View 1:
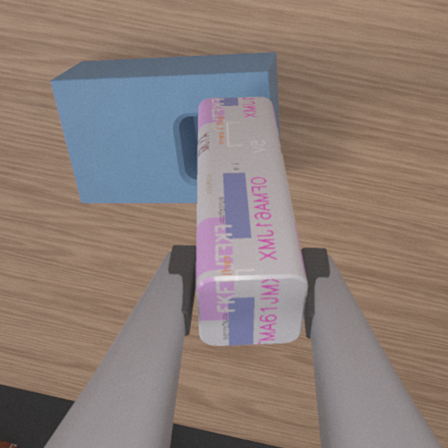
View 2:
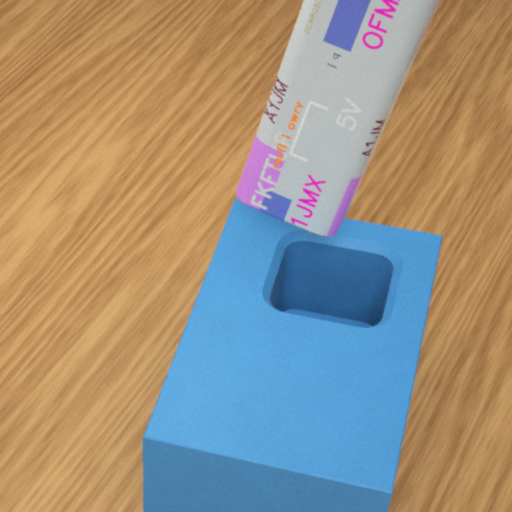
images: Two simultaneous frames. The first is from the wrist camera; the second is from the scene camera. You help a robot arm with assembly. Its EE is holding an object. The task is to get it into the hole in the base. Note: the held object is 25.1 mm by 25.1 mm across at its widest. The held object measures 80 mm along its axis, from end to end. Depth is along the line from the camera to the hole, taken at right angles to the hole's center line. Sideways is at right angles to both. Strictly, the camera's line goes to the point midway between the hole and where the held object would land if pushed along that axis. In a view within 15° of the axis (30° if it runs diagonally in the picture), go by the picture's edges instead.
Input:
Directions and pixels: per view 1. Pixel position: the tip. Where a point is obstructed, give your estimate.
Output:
(235,129)
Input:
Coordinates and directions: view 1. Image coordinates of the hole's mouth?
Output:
(214,150)
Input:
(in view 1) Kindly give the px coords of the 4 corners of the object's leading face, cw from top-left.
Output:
(199,99), (271,97), (268,156), (202,158)
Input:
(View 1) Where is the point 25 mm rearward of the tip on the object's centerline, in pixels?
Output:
(239,172)
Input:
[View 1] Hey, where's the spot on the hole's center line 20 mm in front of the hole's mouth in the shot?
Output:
(203,172)
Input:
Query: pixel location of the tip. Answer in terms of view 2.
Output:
(294,198)
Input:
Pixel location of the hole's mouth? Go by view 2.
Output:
(333,276)
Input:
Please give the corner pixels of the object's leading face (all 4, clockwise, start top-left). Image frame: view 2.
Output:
(261,158), (352,196), (329,240), (233,199)
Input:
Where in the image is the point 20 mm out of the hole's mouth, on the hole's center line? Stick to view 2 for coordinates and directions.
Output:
(343,209)
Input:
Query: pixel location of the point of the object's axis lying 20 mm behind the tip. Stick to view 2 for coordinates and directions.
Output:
(324,123)
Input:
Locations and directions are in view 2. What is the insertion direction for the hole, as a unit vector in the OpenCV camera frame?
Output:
[0.02, 0.67, 0.74]
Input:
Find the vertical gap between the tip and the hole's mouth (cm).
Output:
1.2 cm
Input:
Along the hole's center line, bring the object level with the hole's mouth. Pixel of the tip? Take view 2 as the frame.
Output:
(290,236)
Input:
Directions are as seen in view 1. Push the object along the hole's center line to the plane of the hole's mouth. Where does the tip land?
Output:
(240,117)
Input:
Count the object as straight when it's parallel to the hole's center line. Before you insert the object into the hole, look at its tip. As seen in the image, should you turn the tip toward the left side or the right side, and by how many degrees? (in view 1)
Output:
The right side, 15.1 degrees
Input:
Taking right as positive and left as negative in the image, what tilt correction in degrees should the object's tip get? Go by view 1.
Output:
15.1°
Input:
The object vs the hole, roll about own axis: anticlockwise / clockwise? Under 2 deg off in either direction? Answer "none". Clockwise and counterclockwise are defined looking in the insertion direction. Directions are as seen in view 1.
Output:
clockwise
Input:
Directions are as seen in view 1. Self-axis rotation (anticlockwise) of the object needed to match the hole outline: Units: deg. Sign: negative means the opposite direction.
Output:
+5.4
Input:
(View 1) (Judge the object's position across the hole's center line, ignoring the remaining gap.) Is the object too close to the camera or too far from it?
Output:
Too close
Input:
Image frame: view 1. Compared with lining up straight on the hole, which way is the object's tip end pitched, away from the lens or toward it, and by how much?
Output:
Toward the lens, 5.7°
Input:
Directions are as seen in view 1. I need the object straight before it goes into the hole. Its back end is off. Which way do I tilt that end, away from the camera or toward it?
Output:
Toward the camera.
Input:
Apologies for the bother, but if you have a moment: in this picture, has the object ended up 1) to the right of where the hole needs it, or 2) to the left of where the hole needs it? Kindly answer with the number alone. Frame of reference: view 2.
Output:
2
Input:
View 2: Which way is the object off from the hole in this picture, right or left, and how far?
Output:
Left, 11 mm
